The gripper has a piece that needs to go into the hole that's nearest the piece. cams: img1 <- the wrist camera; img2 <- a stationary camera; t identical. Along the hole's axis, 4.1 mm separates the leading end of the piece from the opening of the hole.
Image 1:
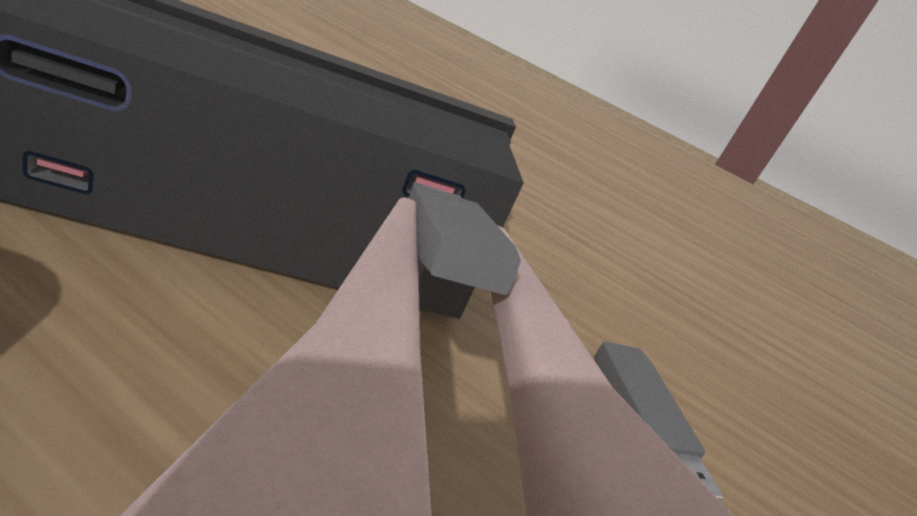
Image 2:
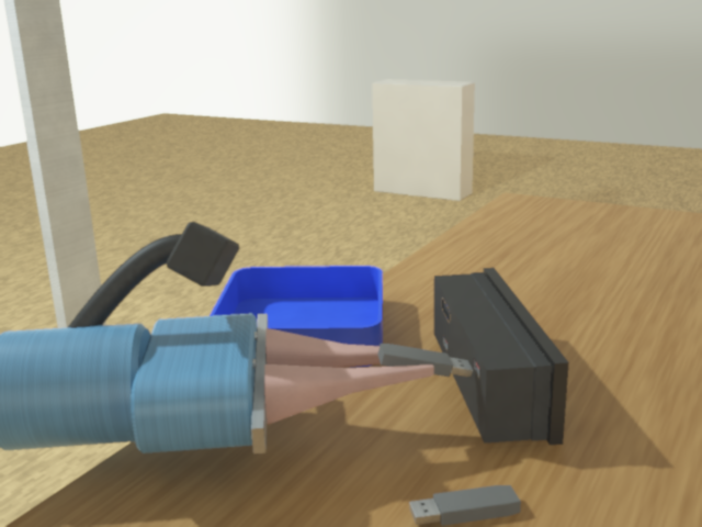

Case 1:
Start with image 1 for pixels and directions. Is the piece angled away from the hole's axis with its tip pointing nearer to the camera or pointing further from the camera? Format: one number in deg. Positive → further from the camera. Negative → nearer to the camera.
13
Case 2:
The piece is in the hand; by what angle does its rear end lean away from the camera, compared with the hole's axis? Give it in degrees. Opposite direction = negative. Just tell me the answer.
-13
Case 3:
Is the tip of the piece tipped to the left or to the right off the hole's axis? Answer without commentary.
left
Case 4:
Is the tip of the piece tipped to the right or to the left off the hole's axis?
left
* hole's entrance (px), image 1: [434, 190]
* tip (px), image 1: [434, 197]
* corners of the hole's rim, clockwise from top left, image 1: [412, 172], [462, 188], [454, 207], [405, 191]
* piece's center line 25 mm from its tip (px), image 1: [450, 224]
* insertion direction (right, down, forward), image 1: [-0.06, -0.53, 0.85]
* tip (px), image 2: [469, 368]
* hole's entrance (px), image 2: [476, 368]
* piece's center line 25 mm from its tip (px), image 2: [426, 361]
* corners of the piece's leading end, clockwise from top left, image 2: [467, 360], [473, 370], [471, 377], [465, 367]
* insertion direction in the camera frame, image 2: [1.00, -0.06, 0.08]
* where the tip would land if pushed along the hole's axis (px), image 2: [476, 368]
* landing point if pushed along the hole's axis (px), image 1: [434, 190]
